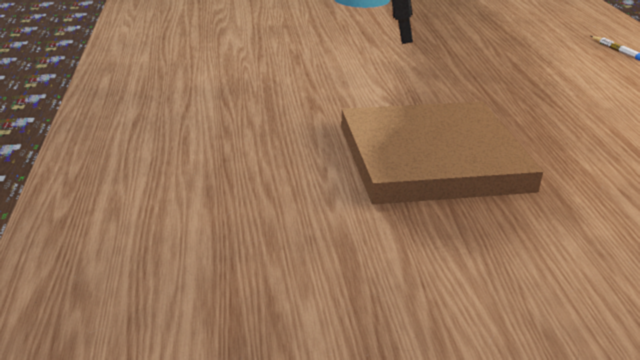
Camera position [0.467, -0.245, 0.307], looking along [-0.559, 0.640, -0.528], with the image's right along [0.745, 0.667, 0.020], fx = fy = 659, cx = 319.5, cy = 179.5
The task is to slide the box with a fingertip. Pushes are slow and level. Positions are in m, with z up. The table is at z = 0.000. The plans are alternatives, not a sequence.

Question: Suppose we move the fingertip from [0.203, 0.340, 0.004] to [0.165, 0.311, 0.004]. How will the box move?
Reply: It slides, and turns counterclockwise by about 15° (seen from above).

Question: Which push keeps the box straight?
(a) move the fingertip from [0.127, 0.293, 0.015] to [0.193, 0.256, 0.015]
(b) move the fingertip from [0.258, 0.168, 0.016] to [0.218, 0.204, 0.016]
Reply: (b)
